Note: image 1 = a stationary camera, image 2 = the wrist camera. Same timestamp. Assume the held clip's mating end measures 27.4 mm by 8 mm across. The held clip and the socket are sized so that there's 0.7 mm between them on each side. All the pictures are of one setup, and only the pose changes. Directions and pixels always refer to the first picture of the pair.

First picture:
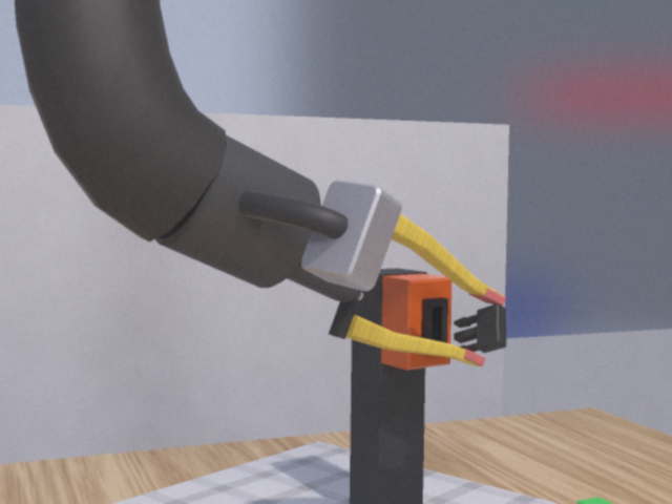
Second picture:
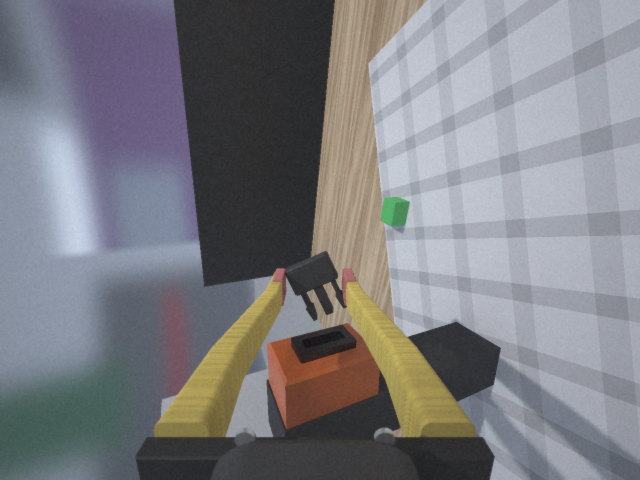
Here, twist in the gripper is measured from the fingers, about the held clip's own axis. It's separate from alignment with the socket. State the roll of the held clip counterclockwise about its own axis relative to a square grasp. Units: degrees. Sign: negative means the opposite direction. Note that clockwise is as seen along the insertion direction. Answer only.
-4
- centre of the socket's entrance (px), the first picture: (437, 326)
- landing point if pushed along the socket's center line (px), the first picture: (441, 335)
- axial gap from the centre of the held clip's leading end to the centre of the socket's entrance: 17 mm

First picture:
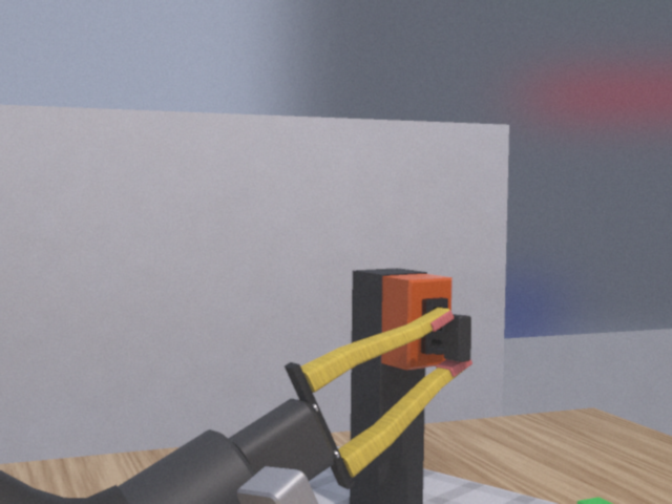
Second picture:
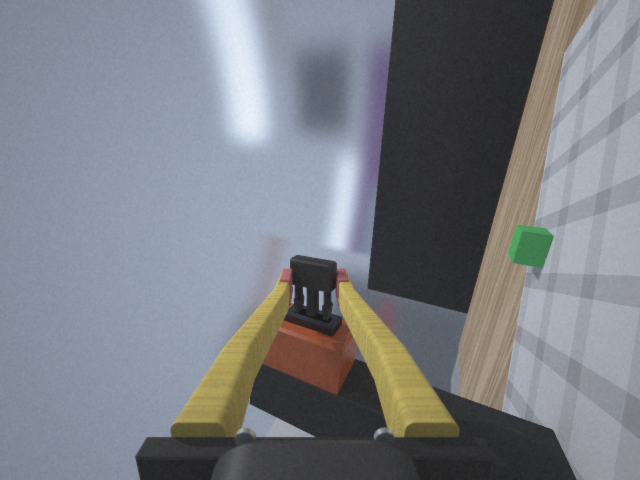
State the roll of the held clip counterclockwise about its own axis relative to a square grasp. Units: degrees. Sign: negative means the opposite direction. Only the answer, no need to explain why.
-28
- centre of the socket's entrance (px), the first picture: (437, 326)
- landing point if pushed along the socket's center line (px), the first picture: (425, 332)
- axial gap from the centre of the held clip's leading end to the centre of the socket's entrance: 7 mm

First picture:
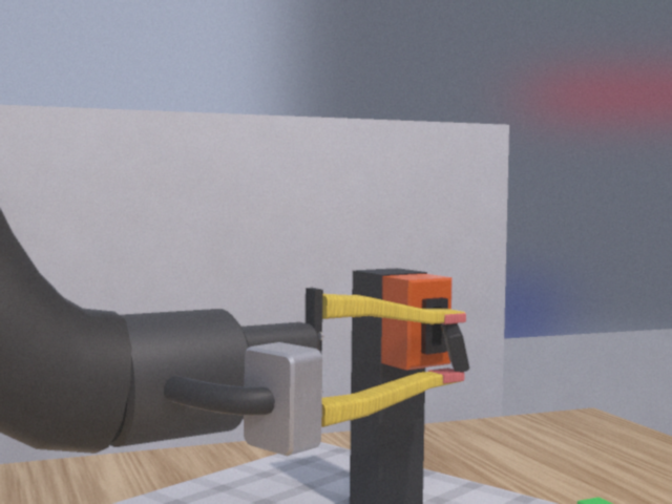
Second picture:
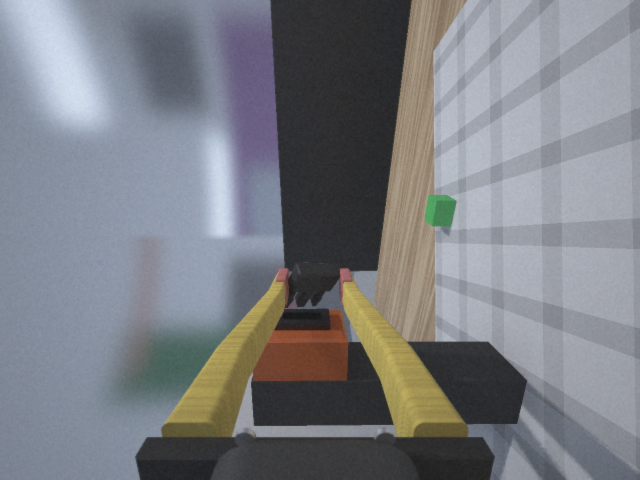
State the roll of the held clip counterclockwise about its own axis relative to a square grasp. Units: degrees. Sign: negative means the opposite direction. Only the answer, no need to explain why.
17
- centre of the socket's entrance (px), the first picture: (437, 326)
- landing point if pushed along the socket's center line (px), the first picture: (436, 323)
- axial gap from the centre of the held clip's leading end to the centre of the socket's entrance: 11 mm

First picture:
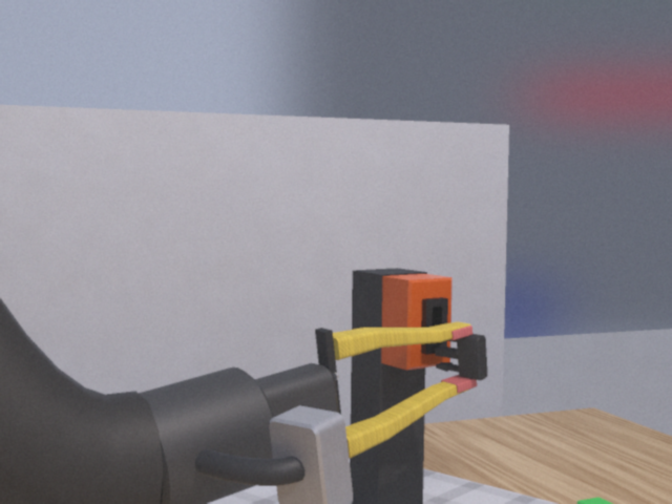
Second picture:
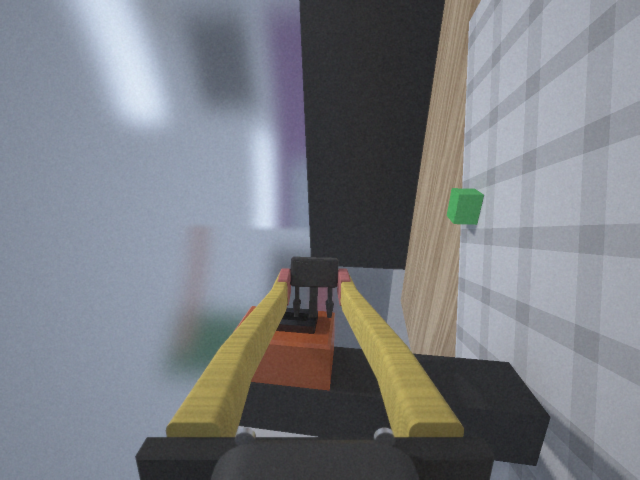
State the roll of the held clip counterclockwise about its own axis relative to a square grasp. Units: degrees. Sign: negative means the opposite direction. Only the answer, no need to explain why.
0
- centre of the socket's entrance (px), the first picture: (437, 326)
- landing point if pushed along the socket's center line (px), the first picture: (436, 350)
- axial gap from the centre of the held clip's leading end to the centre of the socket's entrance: 2 mm

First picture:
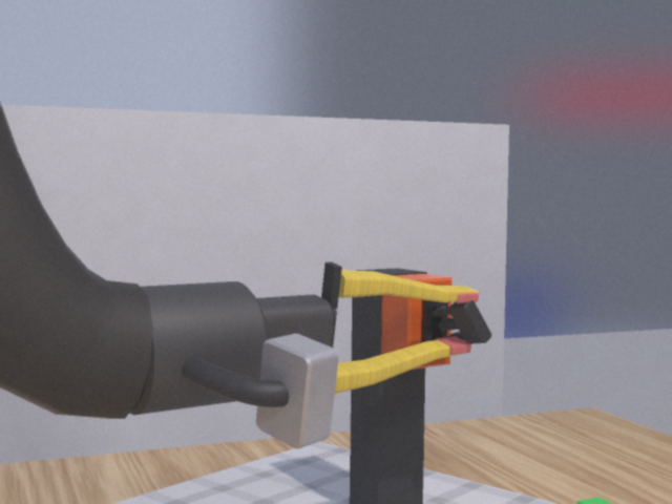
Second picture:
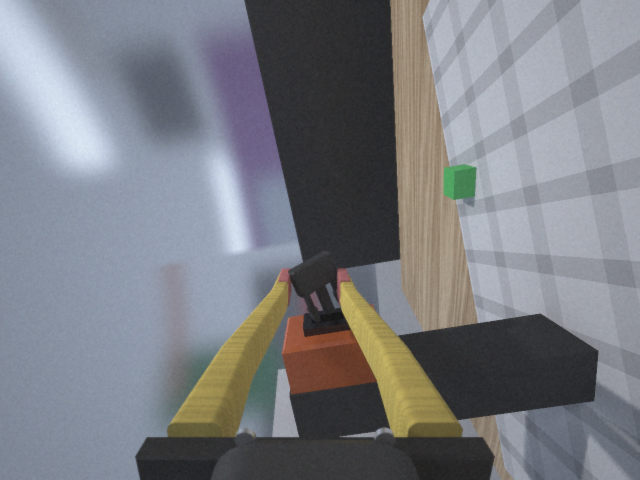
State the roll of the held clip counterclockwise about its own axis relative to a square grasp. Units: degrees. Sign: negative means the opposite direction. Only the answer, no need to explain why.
29
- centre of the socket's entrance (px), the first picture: (437, 326)
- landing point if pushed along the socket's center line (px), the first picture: (440, 324)
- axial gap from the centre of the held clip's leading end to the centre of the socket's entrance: 3 mm
